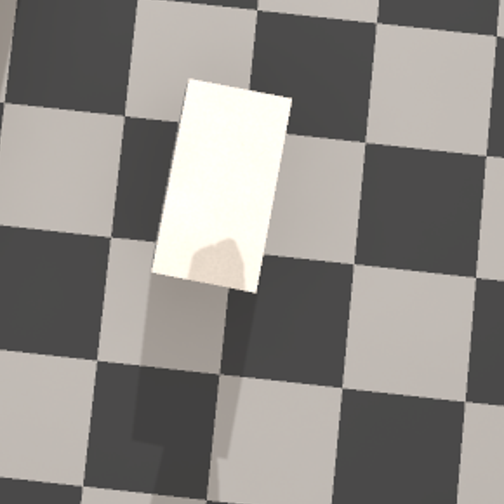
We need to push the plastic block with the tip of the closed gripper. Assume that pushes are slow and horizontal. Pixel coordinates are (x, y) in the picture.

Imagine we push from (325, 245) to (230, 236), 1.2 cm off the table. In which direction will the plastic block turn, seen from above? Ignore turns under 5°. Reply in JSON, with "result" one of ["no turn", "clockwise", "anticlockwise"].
{"result": "clockwise"}
